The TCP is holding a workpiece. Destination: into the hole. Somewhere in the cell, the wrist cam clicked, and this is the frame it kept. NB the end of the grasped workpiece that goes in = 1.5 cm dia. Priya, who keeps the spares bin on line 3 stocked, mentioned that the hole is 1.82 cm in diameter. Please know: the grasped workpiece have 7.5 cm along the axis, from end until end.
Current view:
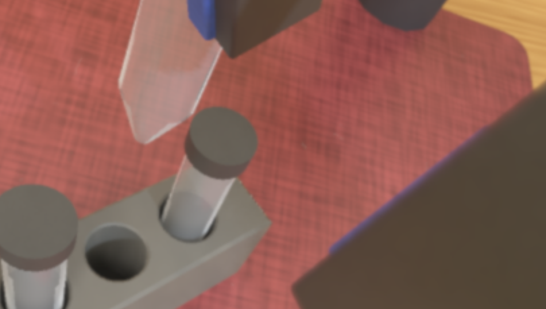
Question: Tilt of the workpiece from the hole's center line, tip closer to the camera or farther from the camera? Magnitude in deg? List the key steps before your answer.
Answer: Tip at [142, 136]
30 mm back along its center line: [183, 22]
If it were straight, that would be at [170, 25]
The difference has a component of 7.0 px farther from the camera
At about 4.34 px/mm, that's 7.0 / 4.34 = 1.6 mm
Its top leans asin(1.6 / 30) = 3° that way, so its tip points closer to the camera
=> 3 degrees closer
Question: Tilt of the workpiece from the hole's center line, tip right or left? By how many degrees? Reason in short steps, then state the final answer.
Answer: Tip at [142, 136]
30 mm back along its center line: [183, 22]
If it were straight, that would be at [170, 25]
The difference has a component of 11.4 px right
At about 6.23 px/mm, that's 11.4 / 6.23 = 1.8 mm
Its top leans asin(1.8 / 30) = 3° that way, so its tip points left
=> 3 degrees left
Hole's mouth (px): [116, 251]
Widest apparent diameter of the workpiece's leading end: 18 px
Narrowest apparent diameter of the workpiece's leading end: 14 px
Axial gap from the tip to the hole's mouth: 57.5 mm
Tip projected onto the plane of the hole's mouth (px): [112, 255]
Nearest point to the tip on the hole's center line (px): [149, 132]
